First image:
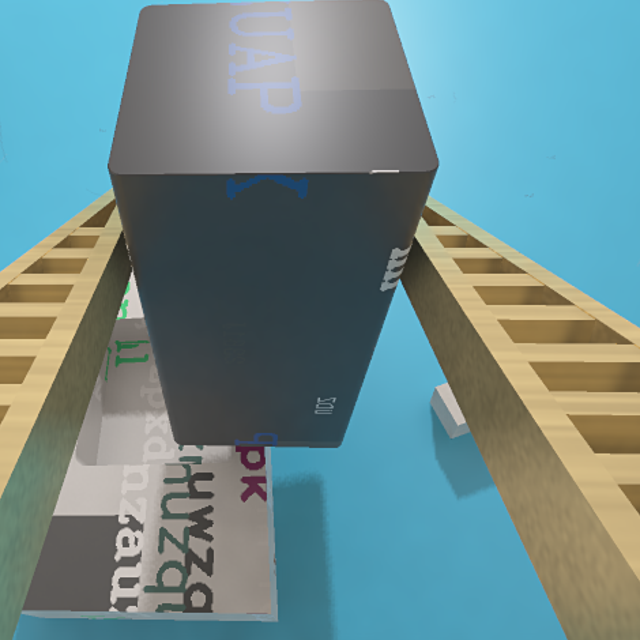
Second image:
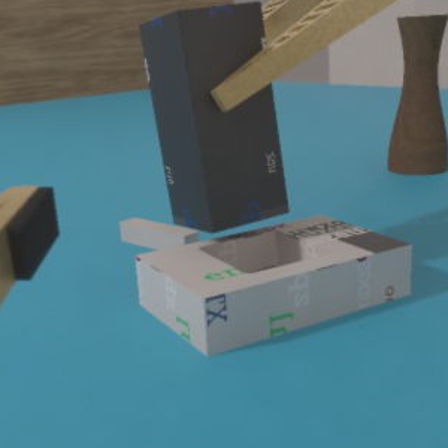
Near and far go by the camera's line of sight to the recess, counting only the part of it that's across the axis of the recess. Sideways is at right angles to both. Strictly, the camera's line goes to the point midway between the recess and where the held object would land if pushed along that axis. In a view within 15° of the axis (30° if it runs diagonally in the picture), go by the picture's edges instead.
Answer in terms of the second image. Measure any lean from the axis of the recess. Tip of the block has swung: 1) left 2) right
2

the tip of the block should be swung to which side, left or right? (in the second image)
left

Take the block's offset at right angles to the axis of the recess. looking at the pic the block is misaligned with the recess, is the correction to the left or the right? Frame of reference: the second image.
to the right

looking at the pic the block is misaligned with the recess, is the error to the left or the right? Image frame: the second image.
to the left

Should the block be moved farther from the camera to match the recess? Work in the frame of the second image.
No

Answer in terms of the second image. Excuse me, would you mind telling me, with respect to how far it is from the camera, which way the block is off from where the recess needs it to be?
Too far from the camera

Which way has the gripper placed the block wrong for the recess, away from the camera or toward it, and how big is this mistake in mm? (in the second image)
Away from the camera, 21.3 mm.

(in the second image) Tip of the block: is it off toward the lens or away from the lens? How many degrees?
Toward the lens, 4.0°

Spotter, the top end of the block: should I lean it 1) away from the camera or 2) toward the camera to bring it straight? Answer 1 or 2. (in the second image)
2
